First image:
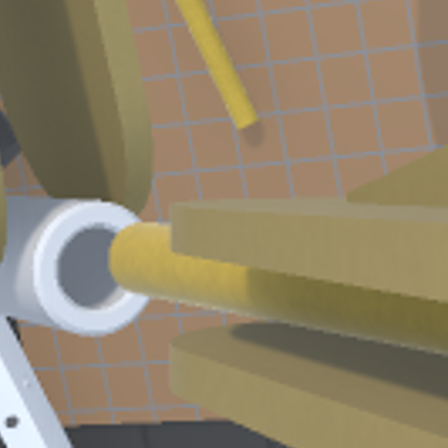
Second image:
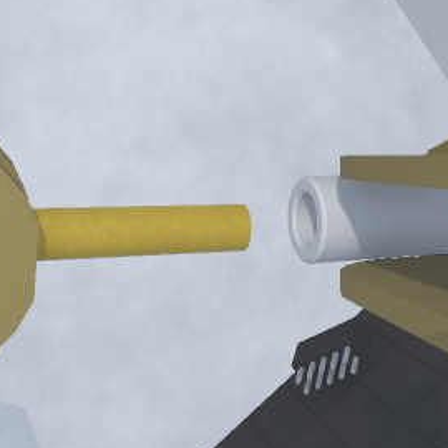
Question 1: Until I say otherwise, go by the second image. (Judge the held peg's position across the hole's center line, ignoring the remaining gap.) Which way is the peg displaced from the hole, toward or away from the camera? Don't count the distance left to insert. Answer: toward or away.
toward

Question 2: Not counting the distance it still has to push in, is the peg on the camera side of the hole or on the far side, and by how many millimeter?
On the camera side, 1.0 mm.

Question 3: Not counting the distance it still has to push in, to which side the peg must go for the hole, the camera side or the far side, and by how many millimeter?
To the far side, 1.0 mm.
